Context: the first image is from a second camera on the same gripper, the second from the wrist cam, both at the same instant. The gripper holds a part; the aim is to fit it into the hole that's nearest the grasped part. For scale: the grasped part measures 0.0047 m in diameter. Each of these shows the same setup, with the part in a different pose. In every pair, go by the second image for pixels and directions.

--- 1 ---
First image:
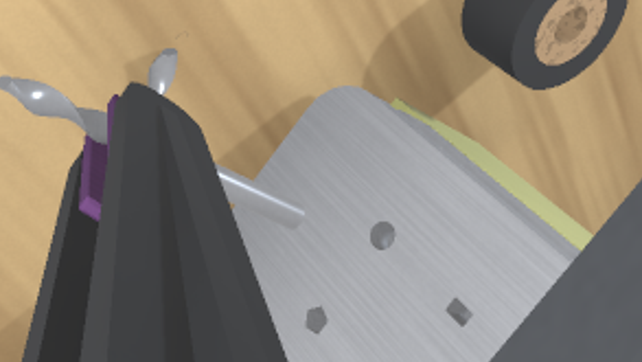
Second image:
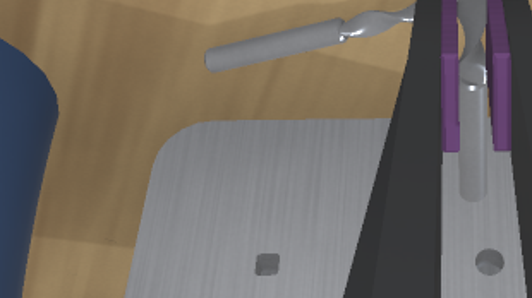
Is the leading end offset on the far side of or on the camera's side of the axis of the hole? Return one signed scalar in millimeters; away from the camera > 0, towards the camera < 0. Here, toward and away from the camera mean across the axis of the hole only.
1

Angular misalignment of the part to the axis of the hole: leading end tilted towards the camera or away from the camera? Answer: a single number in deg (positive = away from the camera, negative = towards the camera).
-7

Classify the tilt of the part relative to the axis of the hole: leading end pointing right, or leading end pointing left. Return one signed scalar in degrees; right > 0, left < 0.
1

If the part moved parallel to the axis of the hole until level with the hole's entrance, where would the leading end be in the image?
(472, 258)

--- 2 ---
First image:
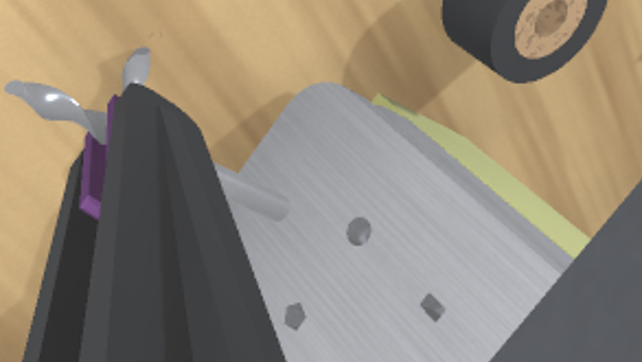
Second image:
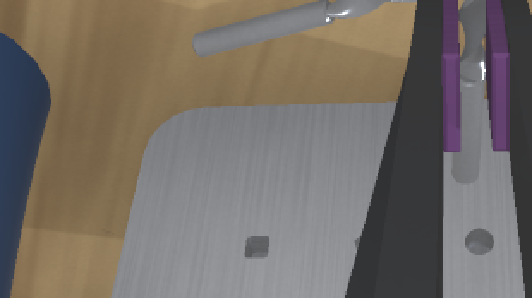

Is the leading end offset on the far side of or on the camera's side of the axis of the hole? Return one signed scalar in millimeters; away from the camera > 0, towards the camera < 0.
2

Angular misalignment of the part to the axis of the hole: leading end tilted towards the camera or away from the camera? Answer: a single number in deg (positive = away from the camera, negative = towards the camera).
0

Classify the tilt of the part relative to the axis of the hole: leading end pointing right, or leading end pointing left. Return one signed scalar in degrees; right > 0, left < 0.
-3

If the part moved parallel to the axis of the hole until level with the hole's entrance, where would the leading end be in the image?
(467, 230)

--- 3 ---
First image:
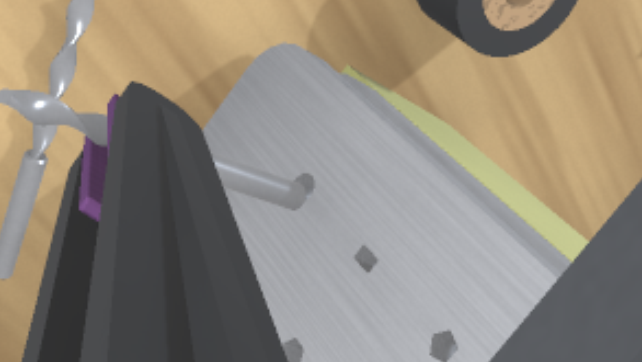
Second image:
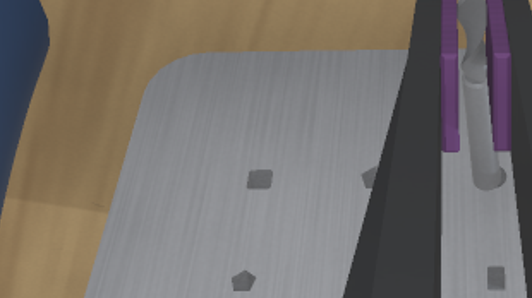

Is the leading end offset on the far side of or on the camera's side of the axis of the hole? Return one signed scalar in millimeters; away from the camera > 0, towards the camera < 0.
-4

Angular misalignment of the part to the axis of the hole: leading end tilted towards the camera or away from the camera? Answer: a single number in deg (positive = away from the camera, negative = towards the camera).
4

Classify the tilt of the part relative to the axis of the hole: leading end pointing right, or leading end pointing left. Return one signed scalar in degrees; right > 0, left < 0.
3

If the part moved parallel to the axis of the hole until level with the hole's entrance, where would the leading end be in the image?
(486, 192)
